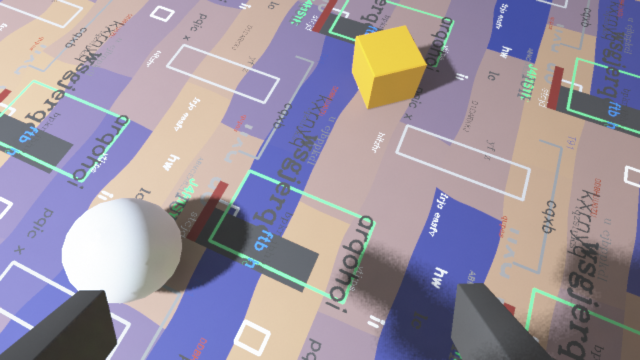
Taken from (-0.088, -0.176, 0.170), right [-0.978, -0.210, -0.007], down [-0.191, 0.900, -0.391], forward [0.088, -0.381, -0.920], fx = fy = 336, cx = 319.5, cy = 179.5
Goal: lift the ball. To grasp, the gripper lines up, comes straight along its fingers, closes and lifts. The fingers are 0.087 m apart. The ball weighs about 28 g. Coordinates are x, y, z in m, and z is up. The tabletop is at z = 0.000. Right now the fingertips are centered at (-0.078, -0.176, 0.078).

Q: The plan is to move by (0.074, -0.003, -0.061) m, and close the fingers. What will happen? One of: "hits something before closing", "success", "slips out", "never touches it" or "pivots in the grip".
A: success

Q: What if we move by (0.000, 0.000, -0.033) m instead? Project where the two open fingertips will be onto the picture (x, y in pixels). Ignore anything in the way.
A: (166, 319) and (419, 314)

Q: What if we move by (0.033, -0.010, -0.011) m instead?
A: (46, 258) and (332, 253)
